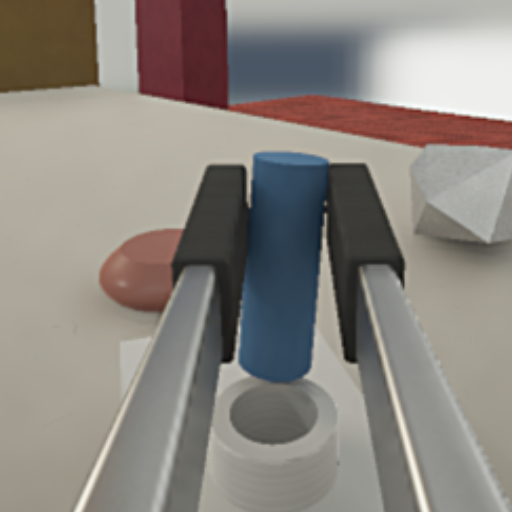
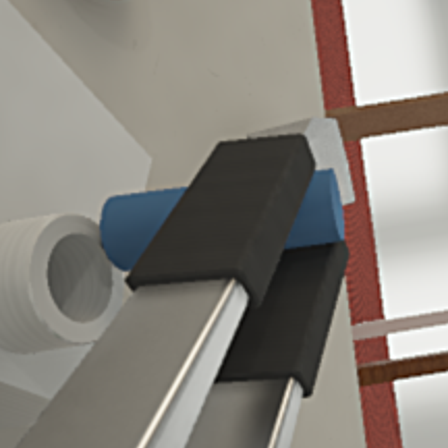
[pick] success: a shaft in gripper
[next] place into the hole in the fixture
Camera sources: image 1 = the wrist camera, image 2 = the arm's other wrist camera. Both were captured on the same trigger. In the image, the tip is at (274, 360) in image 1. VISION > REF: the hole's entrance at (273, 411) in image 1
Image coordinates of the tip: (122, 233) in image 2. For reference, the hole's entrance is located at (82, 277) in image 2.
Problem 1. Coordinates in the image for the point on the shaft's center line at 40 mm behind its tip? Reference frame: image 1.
(288, 190)

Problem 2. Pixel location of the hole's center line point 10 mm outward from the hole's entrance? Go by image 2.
(131, 269)

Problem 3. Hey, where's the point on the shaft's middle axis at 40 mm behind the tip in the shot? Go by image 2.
(305, 208)

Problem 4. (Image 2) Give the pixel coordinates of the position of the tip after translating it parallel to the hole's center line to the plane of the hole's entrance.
(108, 235)

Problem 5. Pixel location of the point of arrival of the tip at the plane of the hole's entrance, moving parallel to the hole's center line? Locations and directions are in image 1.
(274, 372)

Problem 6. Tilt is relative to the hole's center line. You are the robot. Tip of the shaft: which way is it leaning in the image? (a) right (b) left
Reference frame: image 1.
b

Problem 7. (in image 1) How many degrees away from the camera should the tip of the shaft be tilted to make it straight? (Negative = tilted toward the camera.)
4°

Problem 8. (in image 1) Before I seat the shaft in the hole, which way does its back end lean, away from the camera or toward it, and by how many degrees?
Away from the camera, by 4 degrees.

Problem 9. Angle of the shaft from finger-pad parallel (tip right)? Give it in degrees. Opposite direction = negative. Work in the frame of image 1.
-5

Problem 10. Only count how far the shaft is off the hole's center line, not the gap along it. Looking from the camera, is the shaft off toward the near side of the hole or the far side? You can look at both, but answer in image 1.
Far side

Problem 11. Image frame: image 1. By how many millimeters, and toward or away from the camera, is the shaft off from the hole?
13 mm away from the camera.

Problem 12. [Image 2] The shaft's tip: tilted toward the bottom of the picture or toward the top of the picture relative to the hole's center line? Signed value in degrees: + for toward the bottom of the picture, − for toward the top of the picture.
-1

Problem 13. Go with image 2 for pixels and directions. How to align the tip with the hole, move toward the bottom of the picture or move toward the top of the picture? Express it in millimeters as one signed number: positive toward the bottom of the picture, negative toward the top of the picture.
8

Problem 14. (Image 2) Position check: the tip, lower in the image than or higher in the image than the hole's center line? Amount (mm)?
Higher, 8 mm
